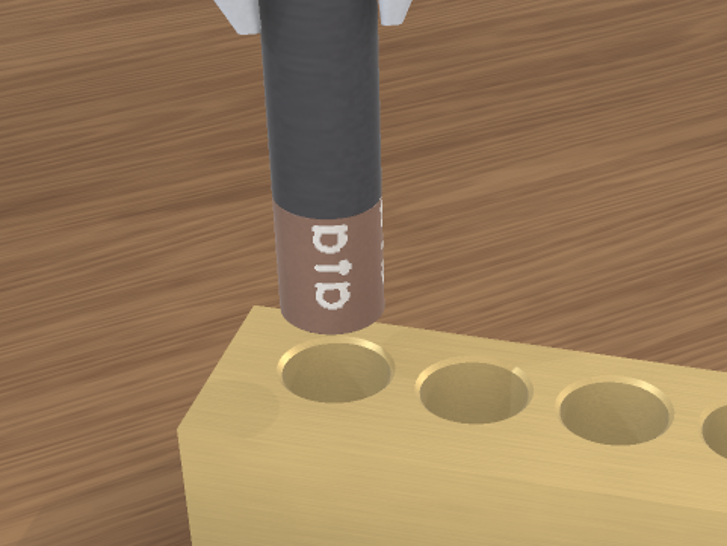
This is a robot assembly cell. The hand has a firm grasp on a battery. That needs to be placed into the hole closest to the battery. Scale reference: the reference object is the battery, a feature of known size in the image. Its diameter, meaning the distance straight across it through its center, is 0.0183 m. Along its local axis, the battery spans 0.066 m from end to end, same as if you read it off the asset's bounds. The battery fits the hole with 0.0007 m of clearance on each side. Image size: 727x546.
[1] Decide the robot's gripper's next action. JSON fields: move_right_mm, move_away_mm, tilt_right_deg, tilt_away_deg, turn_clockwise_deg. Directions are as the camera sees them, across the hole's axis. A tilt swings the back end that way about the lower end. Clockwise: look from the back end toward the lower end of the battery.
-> {"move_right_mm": 0.1, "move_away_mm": -0.1, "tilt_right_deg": 0, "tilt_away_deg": 0, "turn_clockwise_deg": 0}
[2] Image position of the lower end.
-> (332, 307)
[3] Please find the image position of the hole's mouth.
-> (336, 368)
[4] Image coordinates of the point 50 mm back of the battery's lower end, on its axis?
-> (319, 35)
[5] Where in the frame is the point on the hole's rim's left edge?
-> (281, 370)
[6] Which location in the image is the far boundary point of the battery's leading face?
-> (331, 280)
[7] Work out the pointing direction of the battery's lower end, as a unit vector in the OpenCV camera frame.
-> [-0.05, 0.76, 0.64]
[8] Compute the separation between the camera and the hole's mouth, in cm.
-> 29.4 cm
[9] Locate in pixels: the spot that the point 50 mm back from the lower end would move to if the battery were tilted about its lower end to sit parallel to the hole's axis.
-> (319, 35)
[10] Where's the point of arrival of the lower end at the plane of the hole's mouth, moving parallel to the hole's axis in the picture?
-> (335, 368)
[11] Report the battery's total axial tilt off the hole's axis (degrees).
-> 0.1 degrees
